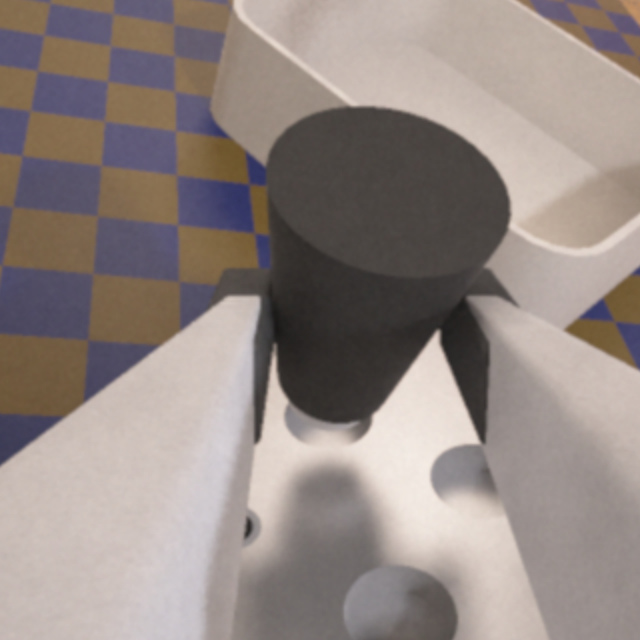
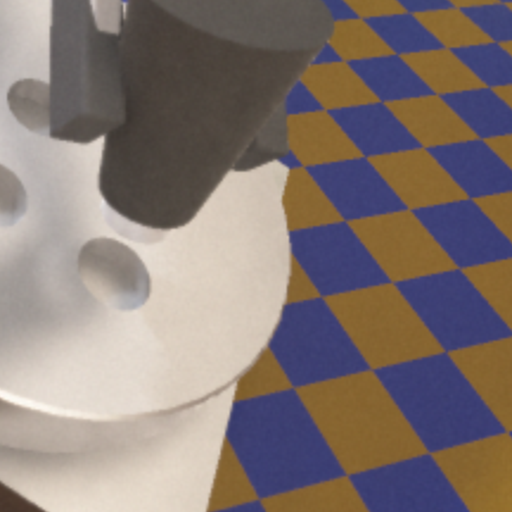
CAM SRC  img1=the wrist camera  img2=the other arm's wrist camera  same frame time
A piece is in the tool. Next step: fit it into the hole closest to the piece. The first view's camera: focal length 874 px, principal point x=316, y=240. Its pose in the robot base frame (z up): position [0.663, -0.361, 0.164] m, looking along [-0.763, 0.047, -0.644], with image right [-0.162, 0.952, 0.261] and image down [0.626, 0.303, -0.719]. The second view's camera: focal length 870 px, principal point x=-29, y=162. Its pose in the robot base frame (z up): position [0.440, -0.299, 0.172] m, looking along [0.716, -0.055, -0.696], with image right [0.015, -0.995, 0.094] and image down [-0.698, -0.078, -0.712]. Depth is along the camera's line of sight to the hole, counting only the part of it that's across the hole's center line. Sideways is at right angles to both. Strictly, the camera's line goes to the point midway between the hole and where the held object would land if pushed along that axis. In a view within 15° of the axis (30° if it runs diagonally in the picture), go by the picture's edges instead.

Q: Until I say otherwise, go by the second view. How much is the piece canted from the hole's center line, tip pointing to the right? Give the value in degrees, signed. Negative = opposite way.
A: +16

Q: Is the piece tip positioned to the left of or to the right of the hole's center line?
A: left

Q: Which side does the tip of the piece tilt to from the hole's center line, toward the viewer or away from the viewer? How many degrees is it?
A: toward, 3°

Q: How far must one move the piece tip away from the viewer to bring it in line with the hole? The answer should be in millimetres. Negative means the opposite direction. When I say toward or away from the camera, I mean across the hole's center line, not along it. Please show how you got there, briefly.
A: The second view: tip at x=136, y=217, hole at x=114, y=273
The first view: tip at x=327, y=395, hole at x=328, y=415
Let g be the gap along the axis, d the offset away from the second view's camera, and s the offset to the right in the second view
s ≈ -4.6 mm
In the second view it looks 11.1 mm out along the axis: 0.68 g + 0.73 d + 0.01 s = 11.1
In the first view it looks 3.6 mm out along the axis: 0.72 g - 0.48 d + 0.5 s = 3.6
Solving: g = 11.3 mm, d = 4.7 mm
Answer: -4.7
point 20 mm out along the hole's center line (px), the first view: x=329, y=334
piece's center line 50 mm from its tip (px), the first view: x=386, y=195
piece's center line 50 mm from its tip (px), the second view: x=227, y=4
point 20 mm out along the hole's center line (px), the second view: x=165, y=223
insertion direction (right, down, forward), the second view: [-0.37, 0.57, 0.73]
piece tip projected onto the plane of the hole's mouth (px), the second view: x=110, y=245
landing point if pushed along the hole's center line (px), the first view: x=327, y=440
